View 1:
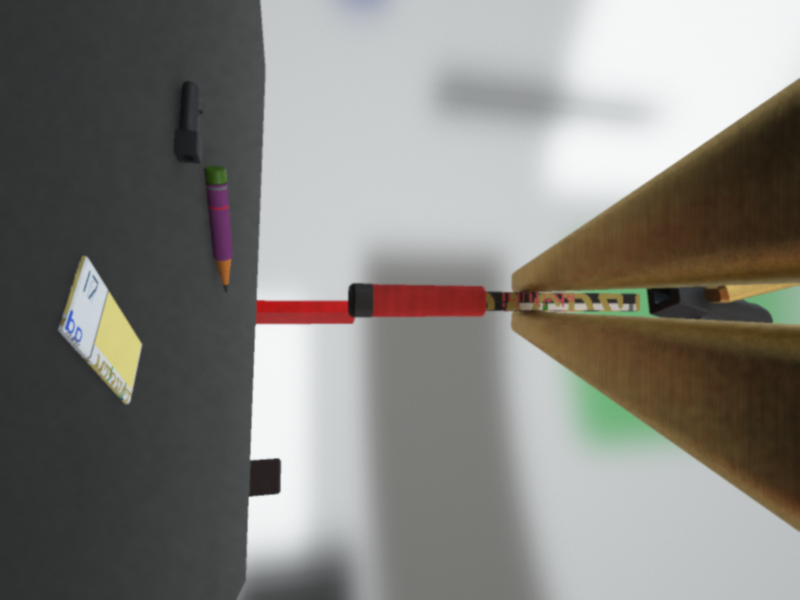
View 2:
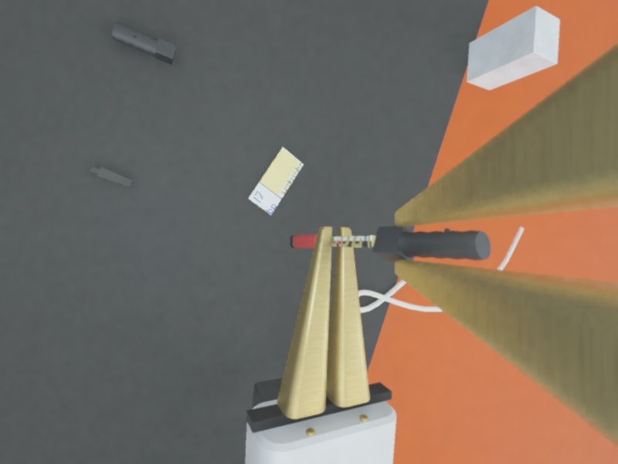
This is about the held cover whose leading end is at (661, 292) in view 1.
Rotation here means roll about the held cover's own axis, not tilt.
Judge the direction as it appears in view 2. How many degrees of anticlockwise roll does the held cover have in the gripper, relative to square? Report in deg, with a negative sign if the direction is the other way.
-22
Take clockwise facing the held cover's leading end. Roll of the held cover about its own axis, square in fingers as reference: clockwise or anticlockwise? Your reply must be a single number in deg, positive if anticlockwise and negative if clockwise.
22
